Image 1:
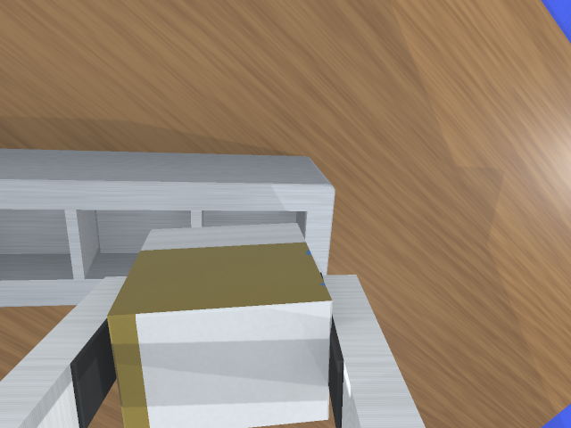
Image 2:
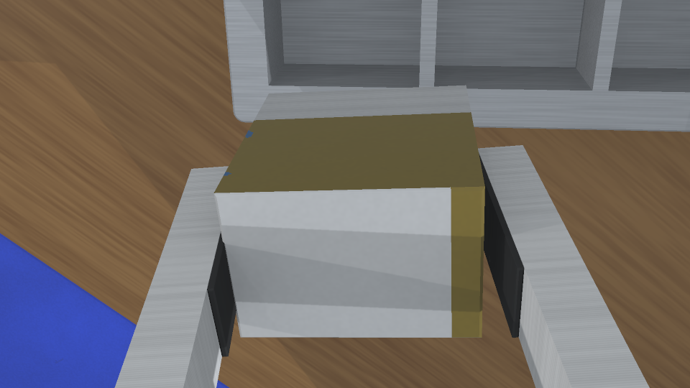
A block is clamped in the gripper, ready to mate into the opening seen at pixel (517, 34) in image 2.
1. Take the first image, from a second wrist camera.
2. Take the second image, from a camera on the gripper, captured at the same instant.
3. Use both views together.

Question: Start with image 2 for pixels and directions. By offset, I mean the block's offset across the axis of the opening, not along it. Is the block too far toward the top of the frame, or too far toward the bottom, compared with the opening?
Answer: Too far toward the bottom

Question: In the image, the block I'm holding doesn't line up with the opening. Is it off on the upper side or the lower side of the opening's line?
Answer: lower

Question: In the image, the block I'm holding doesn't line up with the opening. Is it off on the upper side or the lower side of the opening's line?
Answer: lower

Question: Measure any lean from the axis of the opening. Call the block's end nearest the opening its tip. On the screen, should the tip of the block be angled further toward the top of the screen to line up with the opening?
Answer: No

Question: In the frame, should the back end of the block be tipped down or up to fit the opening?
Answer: up

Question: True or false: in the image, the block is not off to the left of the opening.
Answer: False

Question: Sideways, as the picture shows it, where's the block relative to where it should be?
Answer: Too far left

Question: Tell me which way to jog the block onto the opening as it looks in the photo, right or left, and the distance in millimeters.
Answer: Right, 28.0 millimeters

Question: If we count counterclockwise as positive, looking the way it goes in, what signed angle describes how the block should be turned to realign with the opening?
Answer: -3°
